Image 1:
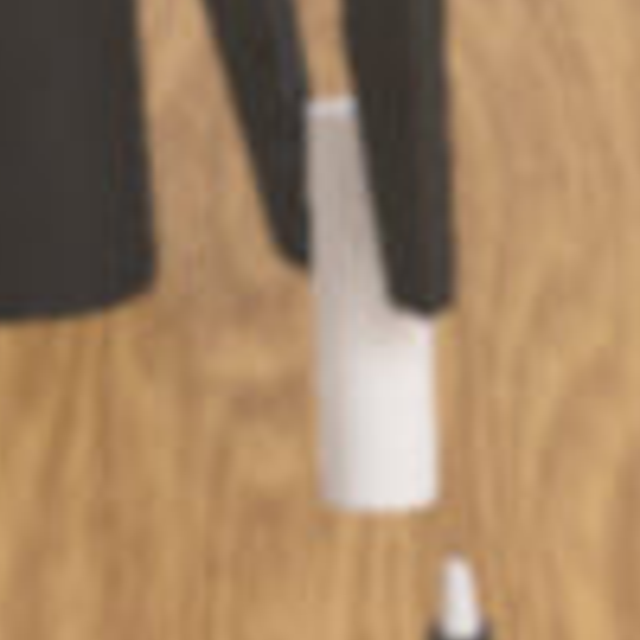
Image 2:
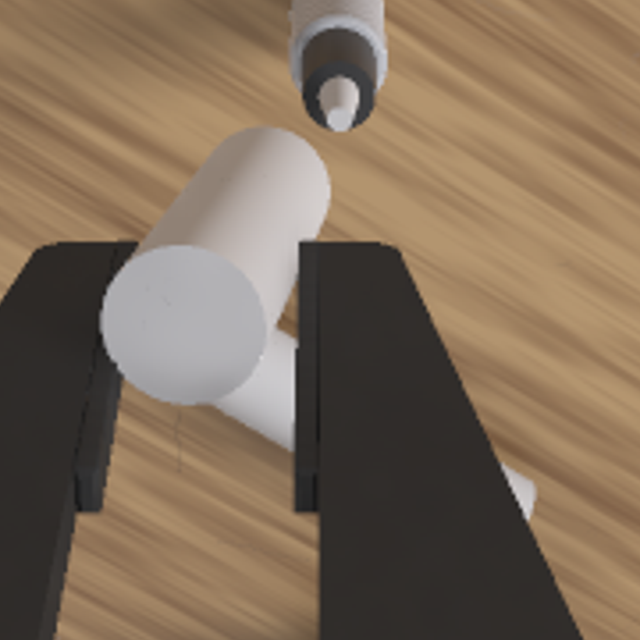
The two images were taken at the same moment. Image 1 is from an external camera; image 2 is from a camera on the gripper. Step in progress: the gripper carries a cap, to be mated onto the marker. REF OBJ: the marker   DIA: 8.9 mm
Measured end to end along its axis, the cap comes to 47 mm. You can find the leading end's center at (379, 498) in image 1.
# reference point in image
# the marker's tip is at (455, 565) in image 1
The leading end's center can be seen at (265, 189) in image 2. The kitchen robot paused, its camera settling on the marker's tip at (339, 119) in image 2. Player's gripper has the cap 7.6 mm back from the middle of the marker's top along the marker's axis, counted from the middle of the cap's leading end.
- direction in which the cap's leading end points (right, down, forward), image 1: [0.03, 0.99, 0.15]
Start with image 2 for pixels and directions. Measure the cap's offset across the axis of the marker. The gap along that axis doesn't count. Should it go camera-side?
Yes.
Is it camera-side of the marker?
No.
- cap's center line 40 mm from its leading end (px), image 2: (198, 301)
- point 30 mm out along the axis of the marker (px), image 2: (342, 220)
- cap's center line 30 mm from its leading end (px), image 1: (370, 248)
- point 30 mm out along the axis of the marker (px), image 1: (441, 325)
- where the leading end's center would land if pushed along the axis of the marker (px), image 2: (267, 165)
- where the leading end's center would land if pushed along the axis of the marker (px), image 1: (382, 558)
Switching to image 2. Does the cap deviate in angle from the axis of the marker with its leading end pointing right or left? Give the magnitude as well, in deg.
right, 7 degrees
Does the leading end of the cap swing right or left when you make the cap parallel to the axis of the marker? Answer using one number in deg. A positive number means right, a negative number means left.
-7
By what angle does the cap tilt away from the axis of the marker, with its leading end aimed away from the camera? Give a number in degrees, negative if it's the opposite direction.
6
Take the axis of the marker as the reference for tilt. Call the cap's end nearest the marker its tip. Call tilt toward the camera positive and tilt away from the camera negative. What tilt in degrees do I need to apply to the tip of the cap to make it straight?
+6°
